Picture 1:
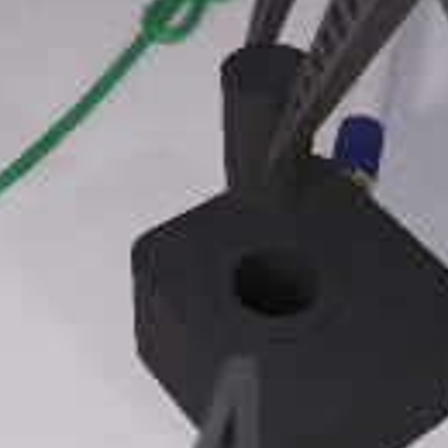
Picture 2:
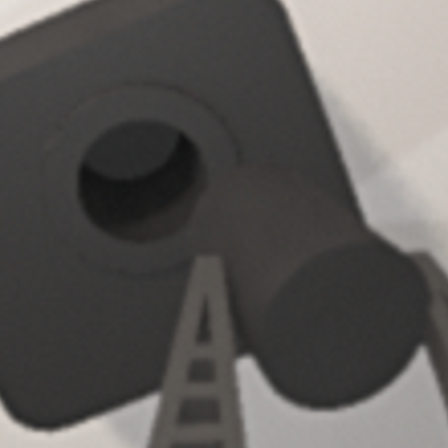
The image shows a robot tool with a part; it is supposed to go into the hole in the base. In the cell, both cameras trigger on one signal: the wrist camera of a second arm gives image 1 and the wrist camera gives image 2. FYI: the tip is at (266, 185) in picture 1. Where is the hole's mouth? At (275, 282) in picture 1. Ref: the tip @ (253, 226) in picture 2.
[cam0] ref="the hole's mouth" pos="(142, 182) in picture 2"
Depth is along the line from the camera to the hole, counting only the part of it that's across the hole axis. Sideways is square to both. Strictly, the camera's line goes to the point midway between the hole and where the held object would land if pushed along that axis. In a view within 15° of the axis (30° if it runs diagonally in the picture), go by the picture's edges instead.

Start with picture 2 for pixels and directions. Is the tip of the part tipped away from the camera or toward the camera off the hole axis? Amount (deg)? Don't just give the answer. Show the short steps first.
Tip at (253, 226)
30 mm back along its center line: (320, 300)
If it were straight, that would be at (295, 301)
The difference has a component of 10.3 px away from the camera
At about 5.75 px/mm, that's 10.3 / 5.75 = 1.8 mm
Its rear end leans asin(1.8 / 30) = 3° that way, so its tip points toward the camera
Answer: Toward, 3°
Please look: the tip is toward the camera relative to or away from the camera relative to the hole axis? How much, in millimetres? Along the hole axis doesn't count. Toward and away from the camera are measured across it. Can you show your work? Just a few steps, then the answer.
Picture 2: tip at (253, 226), hole at (142, 182)
Picture 1: tip at (266, 185), hole at (275, 282)
Let g be the gap along the axis, d the offset away from picture 2's camera, and s the offset to the right in picture 2
s ≈ 15.6 mm
In picture 2 it looks 13.2 mm out along the axis: 0.35 g + 0.93 d - 0.11 s = 13.2
In picture 1 it looks 27.6 mm out along the axis: 0.62 g + 0.52 d + 0.58 s = 27.6
Solving: g = 24.1 mm, d = 7.0 mm
Answer: Away, 7.0 mm
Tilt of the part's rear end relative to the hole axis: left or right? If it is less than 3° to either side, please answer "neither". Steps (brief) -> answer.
Tip at (253, 226)
30 mm back along its center line: (320, 300)
If it were straight, that would be at (295, 301)
The difference has a component of 24.2 px right
At about 6.76 px/mm, that's 24.2 / 6.76 = 3.6 mm
Its rear end leans asin(3.6 / 30) = 7° that way, so its tip points left
Answer: Right
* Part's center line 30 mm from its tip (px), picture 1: (269, 99)
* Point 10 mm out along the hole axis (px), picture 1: (277, 260)
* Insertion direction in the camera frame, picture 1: [-0.04, 0.73, 0.68]
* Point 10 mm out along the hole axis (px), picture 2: (147, 200)
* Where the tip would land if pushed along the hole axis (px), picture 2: (228, 182)
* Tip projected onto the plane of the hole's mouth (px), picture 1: (262, 238)
